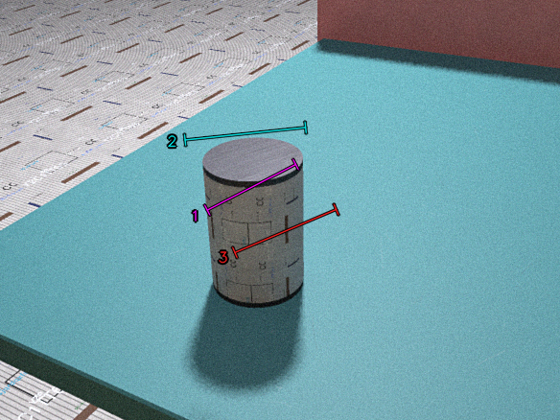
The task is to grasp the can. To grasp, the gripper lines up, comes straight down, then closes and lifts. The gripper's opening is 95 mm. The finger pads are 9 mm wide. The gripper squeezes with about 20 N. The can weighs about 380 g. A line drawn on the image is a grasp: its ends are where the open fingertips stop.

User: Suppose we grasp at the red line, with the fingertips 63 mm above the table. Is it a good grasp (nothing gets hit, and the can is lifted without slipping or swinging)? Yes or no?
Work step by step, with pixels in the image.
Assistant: Open fingertips: (234, 252) and (336, 209)
Way in: clear.
The fingers overlap it by 47 mm from their tips.
They meet a corner or a slope.
That's too steep for friction to hold.
Answer: No
